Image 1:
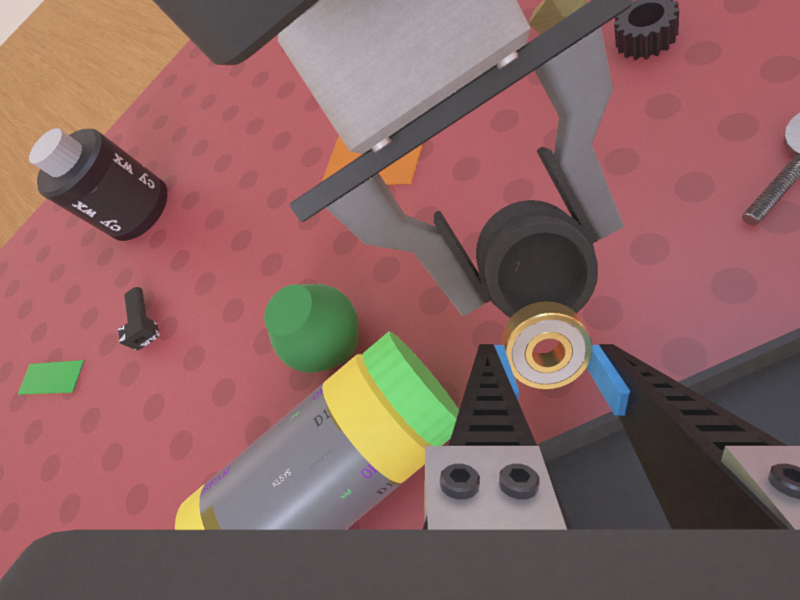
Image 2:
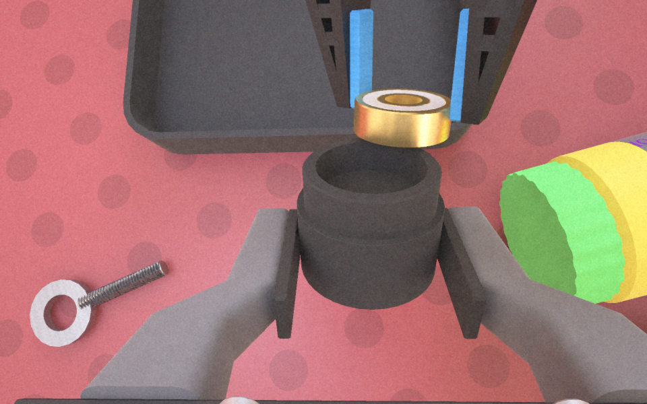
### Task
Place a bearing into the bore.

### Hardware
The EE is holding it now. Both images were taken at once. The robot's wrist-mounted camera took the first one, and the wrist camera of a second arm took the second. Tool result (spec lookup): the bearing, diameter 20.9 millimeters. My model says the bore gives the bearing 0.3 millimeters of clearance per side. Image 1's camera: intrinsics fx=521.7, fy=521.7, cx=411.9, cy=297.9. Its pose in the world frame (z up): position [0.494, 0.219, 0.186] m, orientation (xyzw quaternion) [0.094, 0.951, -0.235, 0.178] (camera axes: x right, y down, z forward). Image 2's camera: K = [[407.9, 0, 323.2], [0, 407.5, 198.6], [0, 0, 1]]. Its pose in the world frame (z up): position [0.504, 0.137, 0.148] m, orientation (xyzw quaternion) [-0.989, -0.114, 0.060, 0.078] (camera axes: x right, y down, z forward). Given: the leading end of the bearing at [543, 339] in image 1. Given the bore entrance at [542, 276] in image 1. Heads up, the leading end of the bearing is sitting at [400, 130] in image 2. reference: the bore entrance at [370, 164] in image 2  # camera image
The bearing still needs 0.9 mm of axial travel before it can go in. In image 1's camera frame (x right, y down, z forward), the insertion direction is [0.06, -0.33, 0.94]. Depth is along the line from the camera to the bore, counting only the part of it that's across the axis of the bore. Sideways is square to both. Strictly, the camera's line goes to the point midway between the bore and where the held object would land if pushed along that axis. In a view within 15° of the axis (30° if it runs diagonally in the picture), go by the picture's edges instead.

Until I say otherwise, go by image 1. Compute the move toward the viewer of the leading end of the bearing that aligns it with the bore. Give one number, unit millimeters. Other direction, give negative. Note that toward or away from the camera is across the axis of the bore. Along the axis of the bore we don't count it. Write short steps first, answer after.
Image 1: leading end at [543, 339], bore at [542, 276]
Image 2: leading end at [400, 130], bore at [370, 164]
Let g be the gap along the axis, d the offset away from image 1's camera, and s the offset to the right in image 1
s ≈ -6.8 mm
In image 1 it looks 13.9 mm out along the axis: 0.33 g + 0.94 d + 0.07 s = 13.9
In image 2 it looks 7.8 mm out along the axis: 0.89 g + 0.46 d - 0.01 s = 7.8
Solving: g = 1.0 mm, d = 15.0 mm
Answer: +15.0
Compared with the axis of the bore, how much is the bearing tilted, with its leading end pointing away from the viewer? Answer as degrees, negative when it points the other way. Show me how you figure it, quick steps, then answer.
Leading end at [543, 339]
10 mm back along its center line: [551, 359]
If it were straight, that would be at [550, 356]
The difference has a component of 2.9 px away from the viewer
At about 3.86 px/mm, that's 2.9 / 3.86 = 0.8 mm
Its tail end leans asin(0.8 / 10) = 5° that way, so its leading end points toward the viewer
Answer: -5
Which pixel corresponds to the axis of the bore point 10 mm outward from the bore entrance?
[550, 288]
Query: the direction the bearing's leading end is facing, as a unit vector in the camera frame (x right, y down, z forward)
[0.04, -0.40, 0.92]
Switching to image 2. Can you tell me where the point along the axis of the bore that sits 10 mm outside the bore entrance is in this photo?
[372, 115]
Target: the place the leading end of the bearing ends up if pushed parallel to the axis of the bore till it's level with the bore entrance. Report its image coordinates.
[400, 134]
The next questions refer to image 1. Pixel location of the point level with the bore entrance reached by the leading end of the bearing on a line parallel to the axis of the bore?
[542, 338]
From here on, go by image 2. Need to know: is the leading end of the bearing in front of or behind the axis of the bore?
Behind
